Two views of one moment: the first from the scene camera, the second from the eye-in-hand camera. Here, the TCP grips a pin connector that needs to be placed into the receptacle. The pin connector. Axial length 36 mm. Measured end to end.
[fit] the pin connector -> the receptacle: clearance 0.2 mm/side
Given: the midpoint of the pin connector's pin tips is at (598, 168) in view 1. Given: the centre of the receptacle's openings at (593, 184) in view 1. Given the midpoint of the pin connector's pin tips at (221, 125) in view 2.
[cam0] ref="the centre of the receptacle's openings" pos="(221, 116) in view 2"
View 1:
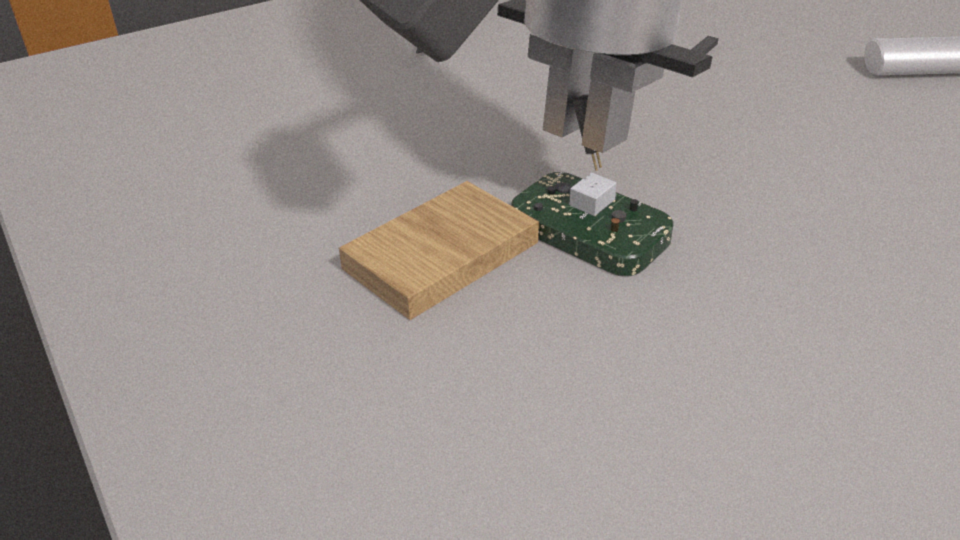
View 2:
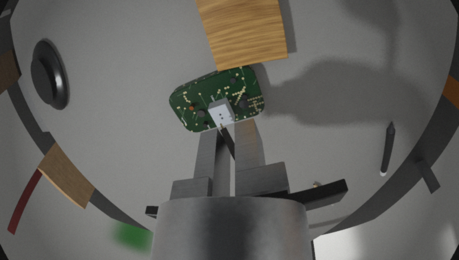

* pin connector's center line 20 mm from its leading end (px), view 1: (589, 129)
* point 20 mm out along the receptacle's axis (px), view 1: (596, 149)
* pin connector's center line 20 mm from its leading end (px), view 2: (229, 141)
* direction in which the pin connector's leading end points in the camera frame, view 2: [-0.28, -0.52, 0.81]
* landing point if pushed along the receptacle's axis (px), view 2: (222, 119)
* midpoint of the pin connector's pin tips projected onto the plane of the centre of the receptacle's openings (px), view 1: (597, 182)

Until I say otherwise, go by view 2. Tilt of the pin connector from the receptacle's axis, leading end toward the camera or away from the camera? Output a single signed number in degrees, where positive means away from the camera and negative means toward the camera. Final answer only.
10.4

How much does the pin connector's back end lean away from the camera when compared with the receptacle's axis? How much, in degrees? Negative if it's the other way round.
-10.4

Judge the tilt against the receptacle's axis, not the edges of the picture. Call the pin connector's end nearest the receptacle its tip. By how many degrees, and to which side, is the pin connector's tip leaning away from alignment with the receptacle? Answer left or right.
18.4 degrees, left

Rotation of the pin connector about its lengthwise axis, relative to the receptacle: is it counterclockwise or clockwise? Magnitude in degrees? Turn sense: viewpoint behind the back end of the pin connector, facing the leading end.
Hard to tell from this view: probably between 23.0° clockwise and 12.0° counterclockwise. A closer look or another angle would help.

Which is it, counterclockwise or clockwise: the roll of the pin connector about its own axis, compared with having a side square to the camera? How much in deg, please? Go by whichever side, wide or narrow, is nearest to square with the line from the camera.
Unclear from this view: probably between 35.0° clockwise and 10.0° counterclockwise. I'd look again from closer, or from another side.

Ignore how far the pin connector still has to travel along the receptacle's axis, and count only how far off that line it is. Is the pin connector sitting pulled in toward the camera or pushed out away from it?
Pushed out away from the camera, 2.7 mm.

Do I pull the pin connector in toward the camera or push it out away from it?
Pull it in toward the camera, 2.7 mm.

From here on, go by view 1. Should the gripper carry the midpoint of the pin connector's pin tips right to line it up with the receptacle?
no

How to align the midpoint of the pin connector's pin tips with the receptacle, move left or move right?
left
